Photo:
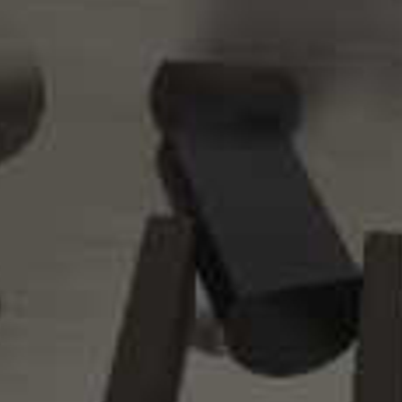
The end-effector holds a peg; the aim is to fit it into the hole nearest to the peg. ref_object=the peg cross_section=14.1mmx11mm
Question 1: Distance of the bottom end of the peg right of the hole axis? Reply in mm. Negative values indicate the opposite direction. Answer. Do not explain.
0.6
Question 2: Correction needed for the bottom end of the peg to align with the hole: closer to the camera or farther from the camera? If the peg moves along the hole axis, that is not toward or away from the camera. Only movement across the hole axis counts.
closer
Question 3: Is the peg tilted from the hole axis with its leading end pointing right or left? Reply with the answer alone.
left
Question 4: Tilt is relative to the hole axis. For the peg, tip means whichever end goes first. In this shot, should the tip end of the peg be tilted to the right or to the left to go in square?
It should be tilted to the right.
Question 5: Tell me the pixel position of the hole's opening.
(225, 105)
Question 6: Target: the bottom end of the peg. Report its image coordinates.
(221, 153)
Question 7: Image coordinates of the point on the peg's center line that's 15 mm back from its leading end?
(261, 239)
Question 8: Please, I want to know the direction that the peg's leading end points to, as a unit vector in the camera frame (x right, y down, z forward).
[-0.31, -0.63, 0.71]
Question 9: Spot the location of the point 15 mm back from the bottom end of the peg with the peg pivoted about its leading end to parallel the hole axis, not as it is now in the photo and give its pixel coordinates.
(204, 242)
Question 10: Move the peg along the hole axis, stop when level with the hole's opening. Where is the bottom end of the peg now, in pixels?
(225, 132)
